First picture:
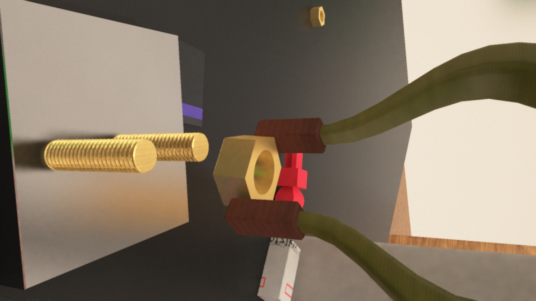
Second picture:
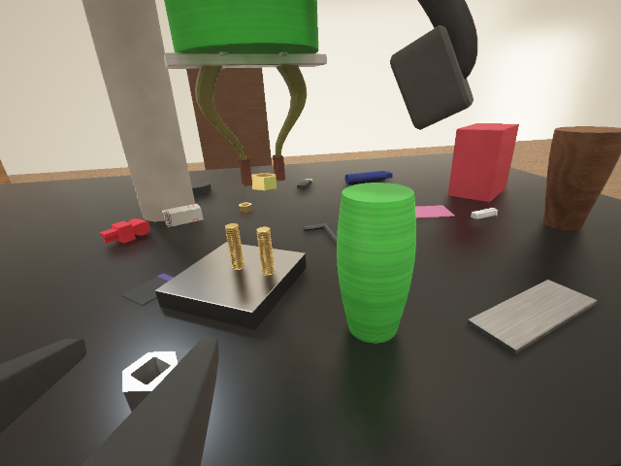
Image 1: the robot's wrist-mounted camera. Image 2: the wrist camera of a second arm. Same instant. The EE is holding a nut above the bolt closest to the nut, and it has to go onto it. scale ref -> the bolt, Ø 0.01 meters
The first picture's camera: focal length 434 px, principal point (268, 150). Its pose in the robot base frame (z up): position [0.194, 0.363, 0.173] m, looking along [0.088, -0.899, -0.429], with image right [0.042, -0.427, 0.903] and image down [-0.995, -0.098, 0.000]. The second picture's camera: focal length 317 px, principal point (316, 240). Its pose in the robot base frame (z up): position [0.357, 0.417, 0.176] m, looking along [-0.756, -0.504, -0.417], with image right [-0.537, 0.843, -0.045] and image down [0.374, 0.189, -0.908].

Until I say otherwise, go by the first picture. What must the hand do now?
Swing the nut's tail end 4 deg toward the top of the picture, pivoting on its leading end. Move the nut 3 mm toward the top of the picture and 3 mm further from the camera. Then slide it straight on.
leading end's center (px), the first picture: (233, 169)
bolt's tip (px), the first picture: (146, 155)
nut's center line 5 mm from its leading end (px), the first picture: (251, 171)
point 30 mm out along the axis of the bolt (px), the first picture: (240, 156)
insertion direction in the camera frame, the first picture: [-0.90, 0.00, 0.43]
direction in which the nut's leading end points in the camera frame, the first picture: [-0.89, -0.07, 0.44]
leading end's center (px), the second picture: (264, 187)
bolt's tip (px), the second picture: (263, 229)
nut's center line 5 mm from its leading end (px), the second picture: (264, 180)
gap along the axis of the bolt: 30 mm
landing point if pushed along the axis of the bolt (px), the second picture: (269, 228)
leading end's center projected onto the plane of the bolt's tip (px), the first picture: (138, 167)
